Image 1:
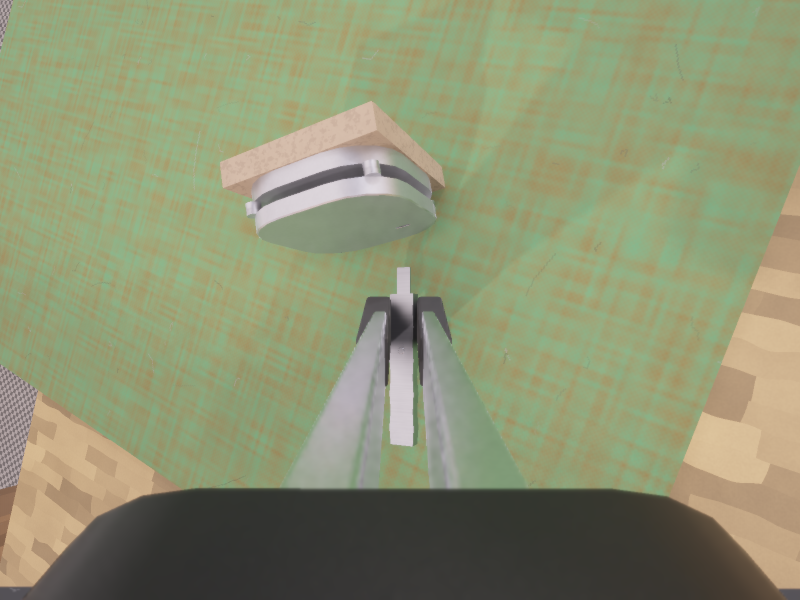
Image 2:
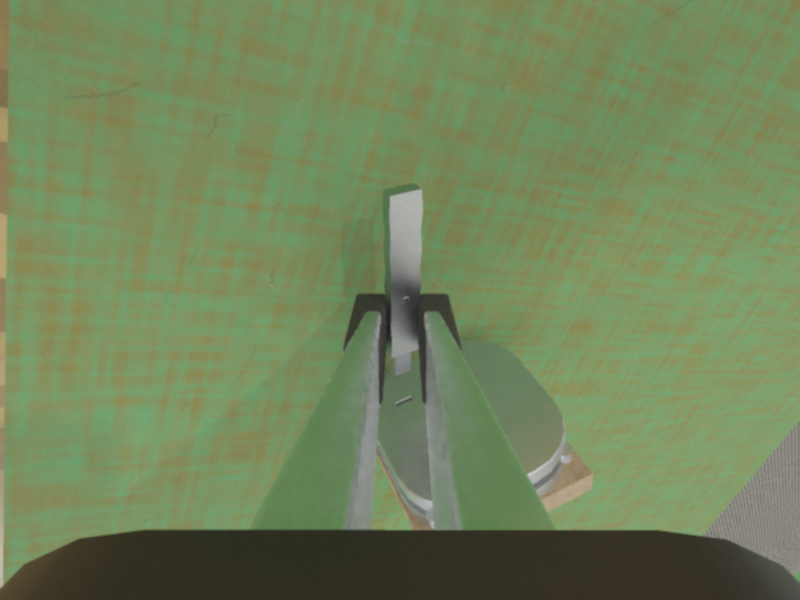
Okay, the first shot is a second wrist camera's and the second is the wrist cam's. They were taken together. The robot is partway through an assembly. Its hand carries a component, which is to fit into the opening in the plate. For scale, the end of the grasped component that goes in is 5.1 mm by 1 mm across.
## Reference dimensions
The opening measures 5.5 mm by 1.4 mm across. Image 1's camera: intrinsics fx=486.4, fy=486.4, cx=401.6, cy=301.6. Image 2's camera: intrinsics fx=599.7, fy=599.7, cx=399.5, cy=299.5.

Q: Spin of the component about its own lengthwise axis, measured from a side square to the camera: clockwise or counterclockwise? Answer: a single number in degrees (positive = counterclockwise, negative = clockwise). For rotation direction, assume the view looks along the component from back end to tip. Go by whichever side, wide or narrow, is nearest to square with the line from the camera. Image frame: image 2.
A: +26
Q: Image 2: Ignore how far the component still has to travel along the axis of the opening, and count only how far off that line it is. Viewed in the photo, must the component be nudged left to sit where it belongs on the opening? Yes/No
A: Yes
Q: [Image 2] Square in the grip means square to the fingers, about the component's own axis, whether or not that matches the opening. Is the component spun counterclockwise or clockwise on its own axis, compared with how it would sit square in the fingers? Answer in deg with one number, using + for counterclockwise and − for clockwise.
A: +26
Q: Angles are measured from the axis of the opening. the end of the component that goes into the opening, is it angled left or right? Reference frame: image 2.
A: left
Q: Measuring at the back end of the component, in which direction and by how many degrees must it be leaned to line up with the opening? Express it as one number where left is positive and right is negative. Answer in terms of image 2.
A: +10°
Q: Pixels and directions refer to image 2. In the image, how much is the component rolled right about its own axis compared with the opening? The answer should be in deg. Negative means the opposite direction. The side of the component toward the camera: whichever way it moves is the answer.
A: +2
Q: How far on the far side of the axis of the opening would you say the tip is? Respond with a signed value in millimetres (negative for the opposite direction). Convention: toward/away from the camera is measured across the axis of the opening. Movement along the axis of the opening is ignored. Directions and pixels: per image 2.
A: -2
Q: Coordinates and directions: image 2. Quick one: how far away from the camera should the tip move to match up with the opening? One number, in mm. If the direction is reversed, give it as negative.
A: +2
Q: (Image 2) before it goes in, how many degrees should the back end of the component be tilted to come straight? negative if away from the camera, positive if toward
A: +2°
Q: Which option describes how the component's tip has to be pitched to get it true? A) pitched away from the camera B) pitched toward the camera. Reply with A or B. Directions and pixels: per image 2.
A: A
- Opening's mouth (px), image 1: (402, 226)
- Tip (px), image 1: (403, 267)
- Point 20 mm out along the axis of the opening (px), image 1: (411, 279)
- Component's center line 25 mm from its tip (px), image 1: (403, 337)
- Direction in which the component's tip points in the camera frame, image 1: [0.00, -1.00, 0.06]
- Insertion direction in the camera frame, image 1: [-0.16, -0.98, 0.13]
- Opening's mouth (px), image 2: (404, 401)
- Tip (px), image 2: (402, 372)
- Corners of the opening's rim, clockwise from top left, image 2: (395, 403), (410, 396), (412, 399), (397, 406)
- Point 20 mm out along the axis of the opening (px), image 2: (393, 359)
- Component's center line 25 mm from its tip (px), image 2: (402, 308)
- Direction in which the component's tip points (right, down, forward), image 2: [0.00, 0.79, 0.61]
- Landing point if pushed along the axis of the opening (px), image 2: (410, 403)
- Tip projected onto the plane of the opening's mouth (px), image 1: (397, 226)
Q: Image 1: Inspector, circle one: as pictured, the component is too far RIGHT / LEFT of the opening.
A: Left
